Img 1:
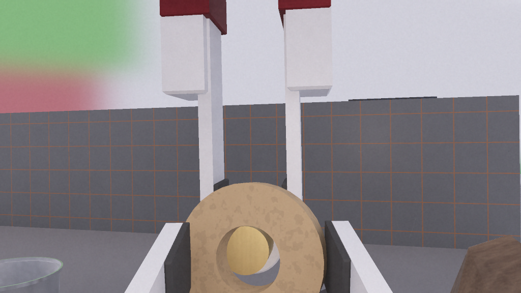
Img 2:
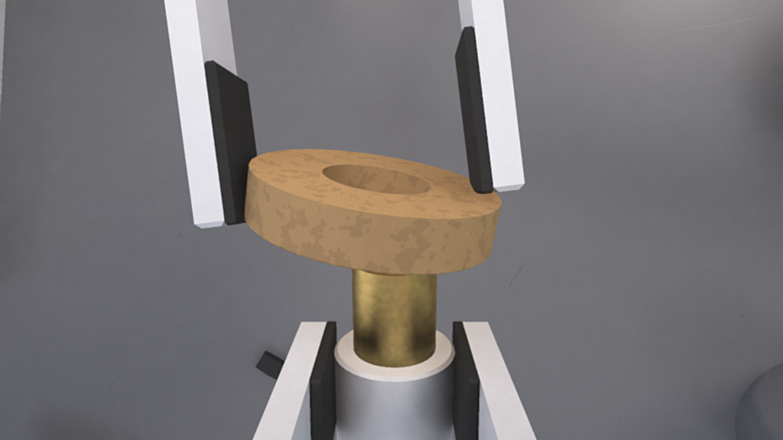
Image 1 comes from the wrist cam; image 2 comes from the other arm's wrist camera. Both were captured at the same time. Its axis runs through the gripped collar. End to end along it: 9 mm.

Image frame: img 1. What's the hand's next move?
Tilt the gripped collar's back end 9.0 deg right, pivoting on its leading end. Move the gripped collar 4 mm left. Then guide it straight on.
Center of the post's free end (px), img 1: [244, 250]
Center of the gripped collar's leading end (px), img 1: [256, 253]
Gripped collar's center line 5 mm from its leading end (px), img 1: [251, 257]
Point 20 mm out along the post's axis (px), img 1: [233, 263]
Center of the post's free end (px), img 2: [394, 260]
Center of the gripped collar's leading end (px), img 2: [369, 226]
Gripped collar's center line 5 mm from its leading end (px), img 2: [373, 199]
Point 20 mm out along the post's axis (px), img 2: [394, 147]
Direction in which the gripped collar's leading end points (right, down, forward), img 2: [-0.16, 0.95, 0.27]
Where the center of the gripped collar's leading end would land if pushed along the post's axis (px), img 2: [369, 260]
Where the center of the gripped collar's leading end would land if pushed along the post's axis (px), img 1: [258, 250]
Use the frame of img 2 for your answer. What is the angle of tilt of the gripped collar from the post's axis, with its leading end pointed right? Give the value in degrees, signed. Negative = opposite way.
-9.0
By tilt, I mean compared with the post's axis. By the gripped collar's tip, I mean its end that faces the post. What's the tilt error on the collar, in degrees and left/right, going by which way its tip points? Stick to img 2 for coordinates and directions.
9.0° left
